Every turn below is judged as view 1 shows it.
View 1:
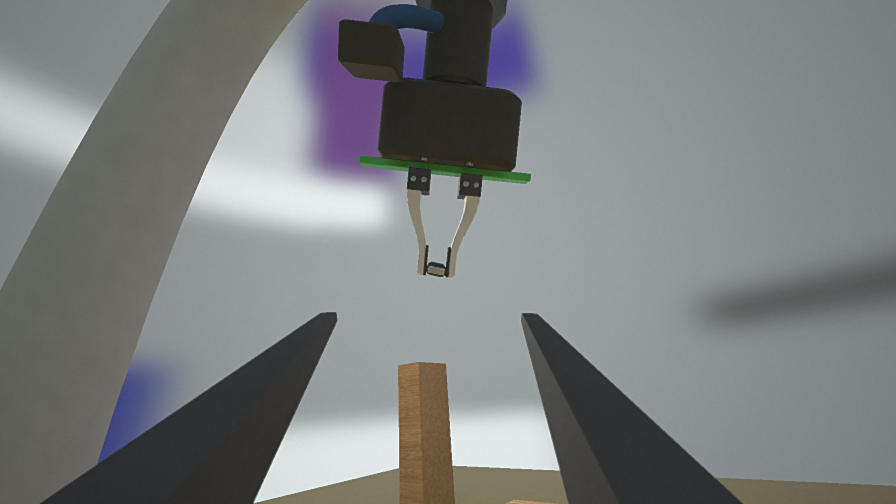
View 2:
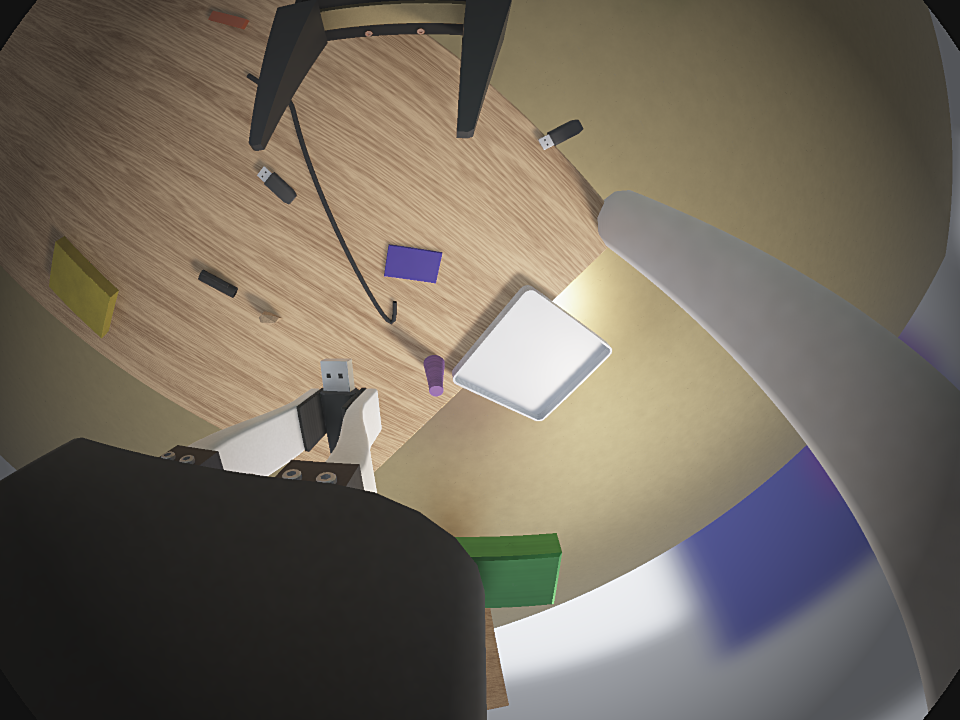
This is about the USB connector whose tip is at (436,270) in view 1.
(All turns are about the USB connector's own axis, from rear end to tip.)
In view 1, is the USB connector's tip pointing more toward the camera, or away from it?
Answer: Toward
